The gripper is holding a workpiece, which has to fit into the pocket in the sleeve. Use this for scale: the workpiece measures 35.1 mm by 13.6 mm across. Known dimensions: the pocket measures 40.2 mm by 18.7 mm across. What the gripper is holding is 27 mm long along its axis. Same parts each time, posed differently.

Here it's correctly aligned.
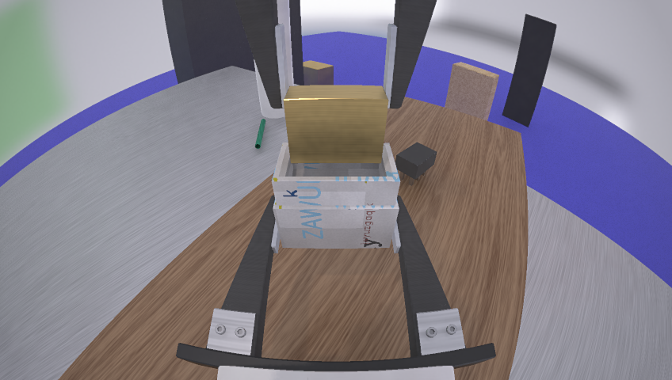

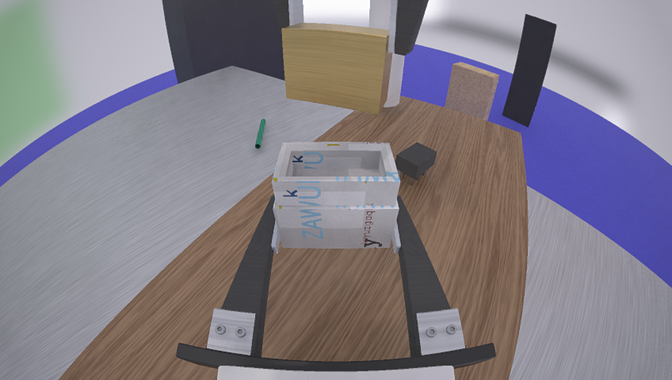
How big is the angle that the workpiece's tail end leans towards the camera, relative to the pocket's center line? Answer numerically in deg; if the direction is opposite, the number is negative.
2
